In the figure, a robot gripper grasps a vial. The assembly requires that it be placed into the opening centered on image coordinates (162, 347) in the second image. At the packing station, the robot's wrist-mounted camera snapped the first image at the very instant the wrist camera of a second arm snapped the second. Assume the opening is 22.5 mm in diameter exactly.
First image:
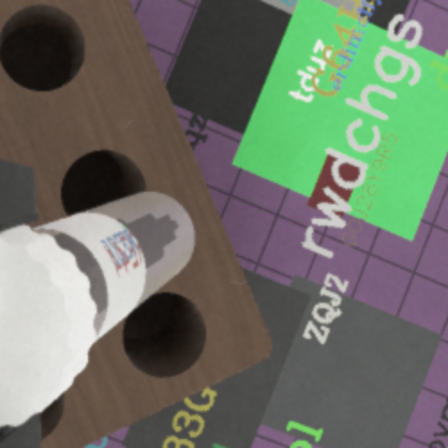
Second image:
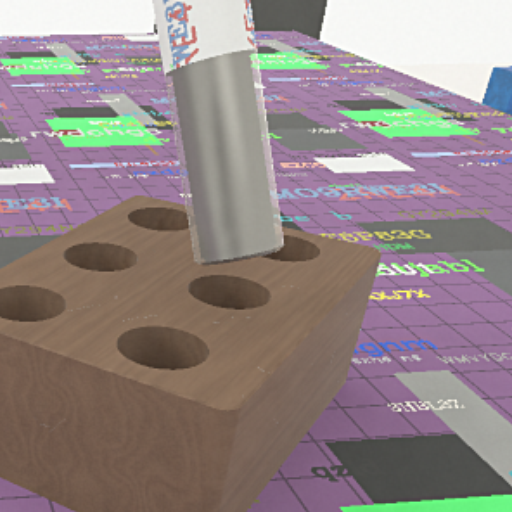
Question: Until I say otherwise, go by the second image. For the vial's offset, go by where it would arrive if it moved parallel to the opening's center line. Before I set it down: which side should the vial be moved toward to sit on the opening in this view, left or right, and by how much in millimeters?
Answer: Left, 14.8 millimeters

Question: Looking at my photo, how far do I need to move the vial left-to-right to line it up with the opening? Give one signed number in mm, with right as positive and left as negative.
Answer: -14.8 mm

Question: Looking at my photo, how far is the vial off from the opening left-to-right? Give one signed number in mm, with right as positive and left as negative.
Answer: +14.8 mm

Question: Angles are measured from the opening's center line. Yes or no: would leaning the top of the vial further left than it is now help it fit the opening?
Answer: no

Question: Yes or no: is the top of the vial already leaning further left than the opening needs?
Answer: yes

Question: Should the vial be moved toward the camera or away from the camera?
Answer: toward the camera

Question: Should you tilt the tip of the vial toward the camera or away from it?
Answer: away
